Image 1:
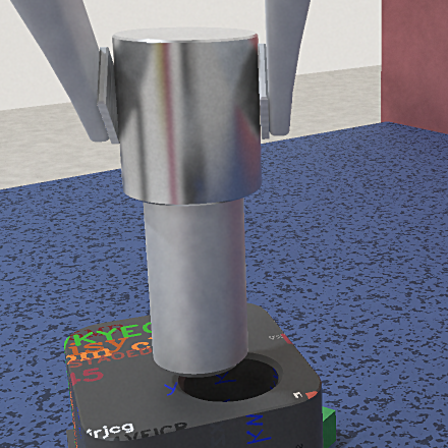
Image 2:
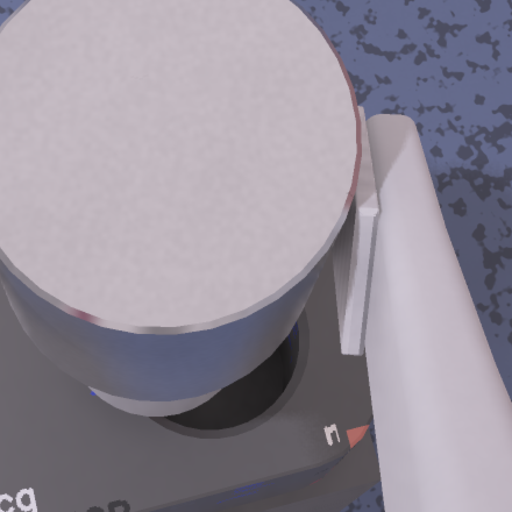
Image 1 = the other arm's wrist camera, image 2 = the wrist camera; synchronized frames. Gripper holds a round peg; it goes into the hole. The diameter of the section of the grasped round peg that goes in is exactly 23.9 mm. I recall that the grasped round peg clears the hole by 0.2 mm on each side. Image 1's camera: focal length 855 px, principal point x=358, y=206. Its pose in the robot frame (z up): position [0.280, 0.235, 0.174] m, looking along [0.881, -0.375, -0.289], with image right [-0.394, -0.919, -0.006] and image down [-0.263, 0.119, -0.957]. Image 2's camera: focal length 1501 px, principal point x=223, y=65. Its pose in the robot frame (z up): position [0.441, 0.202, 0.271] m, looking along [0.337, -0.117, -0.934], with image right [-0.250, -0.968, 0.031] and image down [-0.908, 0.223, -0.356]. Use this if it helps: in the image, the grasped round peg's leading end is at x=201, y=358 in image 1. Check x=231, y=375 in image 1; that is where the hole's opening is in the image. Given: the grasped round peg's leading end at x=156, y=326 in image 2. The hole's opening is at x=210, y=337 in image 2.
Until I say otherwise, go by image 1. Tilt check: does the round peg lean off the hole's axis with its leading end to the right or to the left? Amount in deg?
left, 1°

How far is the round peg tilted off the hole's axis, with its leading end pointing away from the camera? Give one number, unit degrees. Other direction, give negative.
0

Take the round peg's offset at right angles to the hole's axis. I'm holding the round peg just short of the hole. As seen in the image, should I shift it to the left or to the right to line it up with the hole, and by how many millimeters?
To the right, 7.3 mm

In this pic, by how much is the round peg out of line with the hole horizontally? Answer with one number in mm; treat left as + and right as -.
+7.3 mm
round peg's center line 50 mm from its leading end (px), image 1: x=192, y=169
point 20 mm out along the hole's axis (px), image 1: x=227, y=304
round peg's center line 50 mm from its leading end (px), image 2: x=159, y=231
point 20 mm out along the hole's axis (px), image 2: x=214, y=306
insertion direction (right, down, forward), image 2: [-0.03, 0.36, 0.93]
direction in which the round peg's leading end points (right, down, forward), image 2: [-0.05, 0.36, 0.93]
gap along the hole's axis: 5.2 mm
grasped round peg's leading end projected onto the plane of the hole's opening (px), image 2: x=156, y=334
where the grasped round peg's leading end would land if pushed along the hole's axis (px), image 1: x=202, y=377

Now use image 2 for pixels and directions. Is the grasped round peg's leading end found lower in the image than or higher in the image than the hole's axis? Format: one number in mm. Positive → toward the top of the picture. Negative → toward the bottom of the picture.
0.4
